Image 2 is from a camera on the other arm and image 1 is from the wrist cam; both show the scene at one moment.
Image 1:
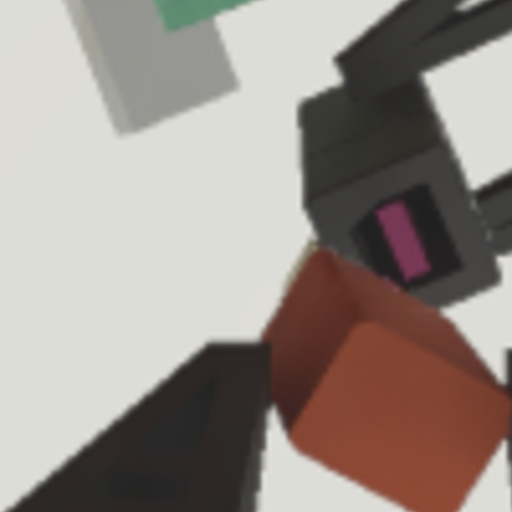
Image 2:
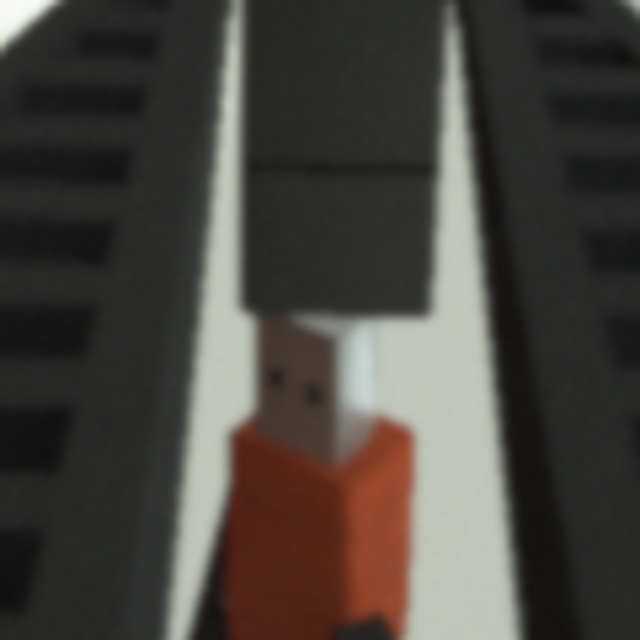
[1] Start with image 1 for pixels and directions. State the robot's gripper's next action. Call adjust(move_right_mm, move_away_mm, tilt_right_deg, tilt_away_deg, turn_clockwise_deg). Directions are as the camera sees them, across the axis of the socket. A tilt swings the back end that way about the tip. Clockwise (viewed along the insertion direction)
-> adjust(6.7, -0.9, -7, 2, 35)

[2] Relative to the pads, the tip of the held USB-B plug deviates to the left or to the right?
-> left
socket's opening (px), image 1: [403, 243]
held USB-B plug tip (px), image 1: [329, 299]
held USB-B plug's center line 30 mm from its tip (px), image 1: [397, 414]
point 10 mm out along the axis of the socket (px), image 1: [411, 278]
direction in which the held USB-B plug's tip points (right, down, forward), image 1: [-0.14, -0.27, 0.95]
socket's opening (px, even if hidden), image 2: [336, 262]
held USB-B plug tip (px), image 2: [323, 302]
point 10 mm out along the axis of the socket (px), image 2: [334, 367]
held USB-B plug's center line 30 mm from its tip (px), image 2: [318, 609]
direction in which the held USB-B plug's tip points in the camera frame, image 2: [0.02, -0.92, -0.40]
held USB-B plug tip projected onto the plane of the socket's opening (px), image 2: [325, 205]
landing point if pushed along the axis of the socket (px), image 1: [326, 265]

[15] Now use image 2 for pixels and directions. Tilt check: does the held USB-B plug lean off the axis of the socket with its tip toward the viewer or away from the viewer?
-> away

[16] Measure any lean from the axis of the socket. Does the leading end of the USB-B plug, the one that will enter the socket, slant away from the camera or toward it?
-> away

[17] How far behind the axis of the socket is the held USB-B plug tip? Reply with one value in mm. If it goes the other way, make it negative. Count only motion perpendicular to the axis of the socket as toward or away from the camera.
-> +7

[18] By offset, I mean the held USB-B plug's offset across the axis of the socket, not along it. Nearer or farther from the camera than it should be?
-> farther
